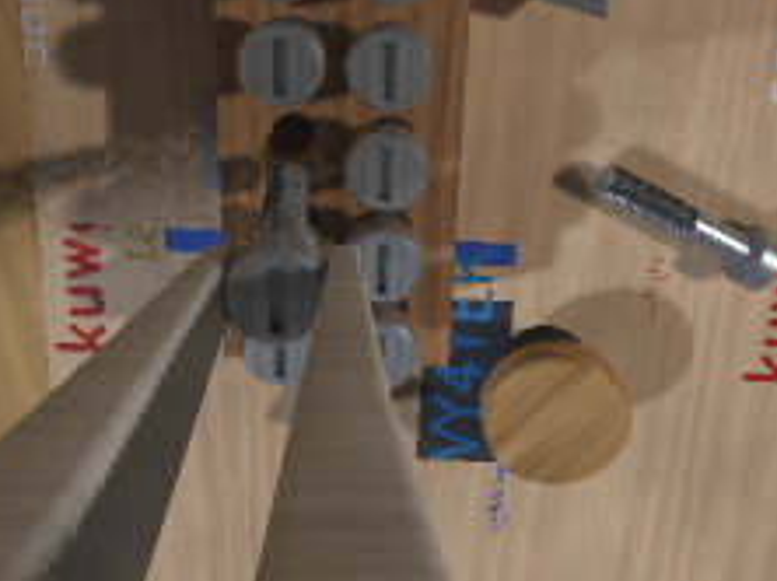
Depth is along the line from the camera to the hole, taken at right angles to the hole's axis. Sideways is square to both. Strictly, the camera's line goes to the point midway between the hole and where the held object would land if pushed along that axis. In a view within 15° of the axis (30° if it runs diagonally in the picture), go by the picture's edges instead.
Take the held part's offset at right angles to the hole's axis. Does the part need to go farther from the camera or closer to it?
Closer to the camera, by 4.9 mm.
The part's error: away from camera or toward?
Away from the camera.
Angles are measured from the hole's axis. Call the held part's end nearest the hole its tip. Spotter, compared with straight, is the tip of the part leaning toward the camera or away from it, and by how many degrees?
Away from the camera, 2°
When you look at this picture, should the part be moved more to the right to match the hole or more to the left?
left
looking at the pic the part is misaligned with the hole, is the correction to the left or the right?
to the left
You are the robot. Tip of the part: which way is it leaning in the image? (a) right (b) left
b
